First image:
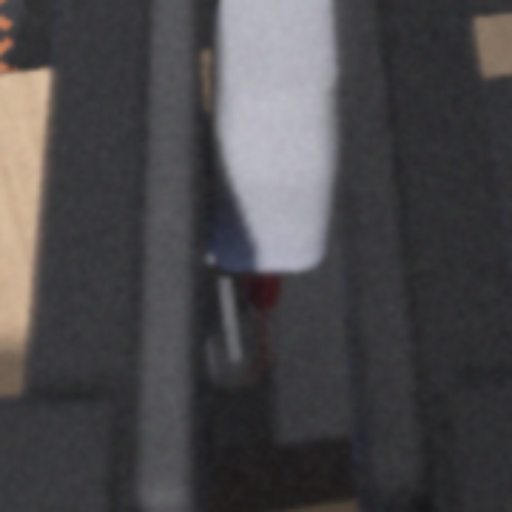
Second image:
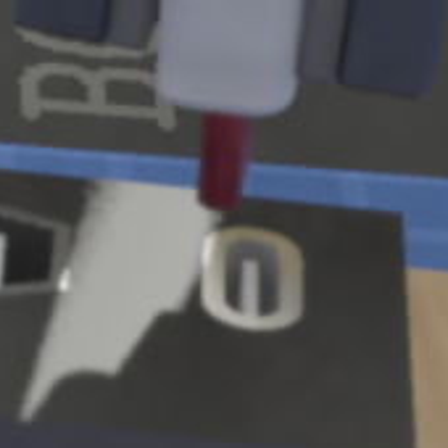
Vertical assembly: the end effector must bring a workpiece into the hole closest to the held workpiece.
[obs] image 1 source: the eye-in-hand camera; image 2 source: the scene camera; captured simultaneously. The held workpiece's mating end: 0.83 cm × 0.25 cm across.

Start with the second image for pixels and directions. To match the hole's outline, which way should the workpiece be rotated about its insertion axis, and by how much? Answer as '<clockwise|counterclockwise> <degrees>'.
counterclockwise 6
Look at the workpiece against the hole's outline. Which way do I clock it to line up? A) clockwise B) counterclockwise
B
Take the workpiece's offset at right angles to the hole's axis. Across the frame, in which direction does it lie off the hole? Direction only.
left
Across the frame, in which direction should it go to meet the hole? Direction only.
right
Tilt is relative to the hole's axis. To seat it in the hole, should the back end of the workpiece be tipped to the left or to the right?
right
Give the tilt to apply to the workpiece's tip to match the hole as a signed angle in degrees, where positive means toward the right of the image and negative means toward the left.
-3°
